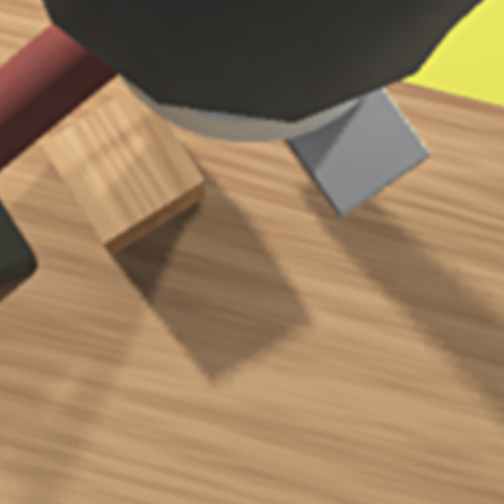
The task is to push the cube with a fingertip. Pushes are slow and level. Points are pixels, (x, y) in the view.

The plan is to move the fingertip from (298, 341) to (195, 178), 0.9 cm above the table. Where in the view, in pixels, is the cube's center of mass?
(125, 171)

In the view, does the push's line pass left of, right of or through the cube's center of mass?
Right of it

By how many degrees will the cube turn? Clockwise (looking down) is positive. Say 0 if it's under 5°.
-32
